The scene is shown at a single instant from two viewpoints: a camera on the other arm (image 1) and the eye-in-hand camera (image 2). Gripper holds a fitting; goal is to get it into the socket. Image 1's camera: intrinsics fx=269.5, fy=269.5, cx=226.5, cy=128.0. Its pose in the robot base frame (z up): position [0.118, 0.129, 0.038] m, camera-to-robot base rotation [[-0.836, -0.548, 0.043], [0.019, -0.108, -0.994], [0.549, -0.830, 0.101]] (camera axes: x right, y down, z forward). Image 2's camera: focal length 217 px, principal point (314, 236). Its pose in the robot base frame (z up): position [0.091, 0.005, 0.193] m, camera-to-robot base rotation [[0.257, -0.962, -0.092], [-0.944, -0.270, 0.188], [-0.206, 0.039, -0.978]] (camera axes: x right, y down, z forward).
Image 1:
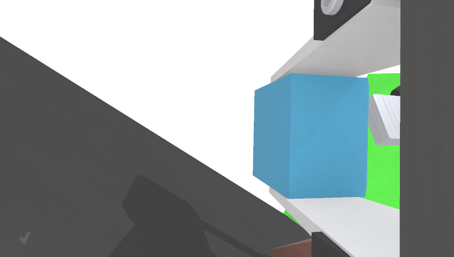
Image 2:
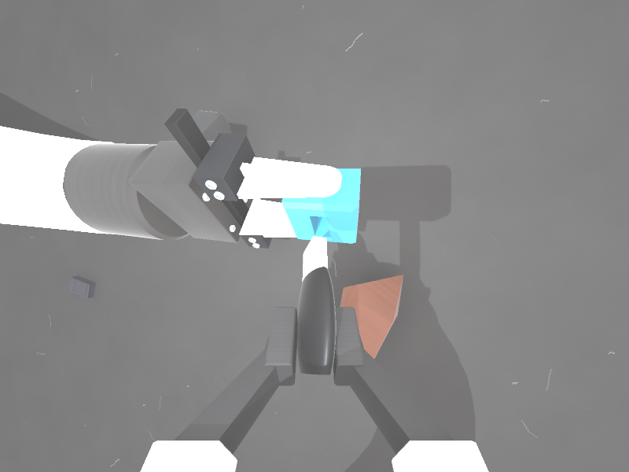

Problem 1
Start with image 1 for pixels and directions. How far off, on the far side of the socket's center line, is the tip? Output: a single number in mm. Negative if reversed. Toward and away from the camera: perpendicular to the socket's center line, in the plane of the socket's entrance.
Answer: +0.4
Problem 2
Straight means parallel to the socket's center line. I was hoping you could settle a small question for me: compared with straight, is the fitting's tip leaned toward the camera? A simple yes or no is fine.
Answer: Yes
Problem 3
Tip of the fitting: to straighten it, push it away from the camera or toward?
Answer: Away
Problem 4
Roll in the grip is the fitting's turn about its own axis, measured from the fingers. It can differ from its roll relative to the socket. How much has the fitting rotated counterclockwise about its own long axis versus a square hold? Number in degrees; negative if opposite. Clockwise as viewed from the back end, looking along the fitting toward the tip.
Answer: -16.6
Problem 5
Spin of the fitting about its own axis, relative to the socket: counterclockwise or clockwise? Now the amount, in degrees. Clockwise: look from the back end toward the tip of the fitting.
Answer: 25.0 degrees clockwise
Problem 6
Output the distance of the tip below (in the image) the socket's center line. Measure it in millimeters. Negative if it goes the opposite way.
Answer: -8.0
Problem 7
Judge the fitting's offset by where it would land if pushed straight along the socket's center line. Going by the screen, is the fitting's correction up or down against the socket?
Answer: The correction is down on the screen.
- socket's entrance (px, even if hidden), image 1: (338, 139)
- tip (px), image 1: (373, 119)
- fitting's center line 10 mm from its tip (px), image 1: (392, 120)
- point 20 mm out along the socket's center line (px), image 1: (384, 139)
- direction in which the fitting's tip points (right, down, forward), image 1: [-0.94, -0.02, -0.35]
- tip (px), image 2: (314, 245)
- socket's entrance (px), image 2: (320, 228)
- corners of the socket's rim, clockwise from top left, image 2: (309, 217), (326, 218), (329, 238), (314, 237)
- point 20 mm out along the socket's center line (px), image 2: (314, 259)
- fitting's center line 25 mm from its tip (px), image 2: (314, 293)
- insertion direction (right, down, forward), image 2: [0.17, -0.86, 0.48]
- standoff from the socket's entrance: 15.5 mm
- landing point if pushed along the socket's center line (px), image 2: (319, 220)
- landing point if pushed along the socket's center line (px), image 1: (338, 118)
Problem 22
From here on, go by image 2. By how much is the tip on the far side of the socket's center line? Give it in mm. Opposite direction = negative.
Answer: -7.9
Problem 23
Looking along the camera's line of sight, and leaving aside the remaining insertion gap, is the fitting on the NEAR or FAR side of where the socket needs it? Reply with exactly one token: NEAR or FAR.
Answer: NEAR
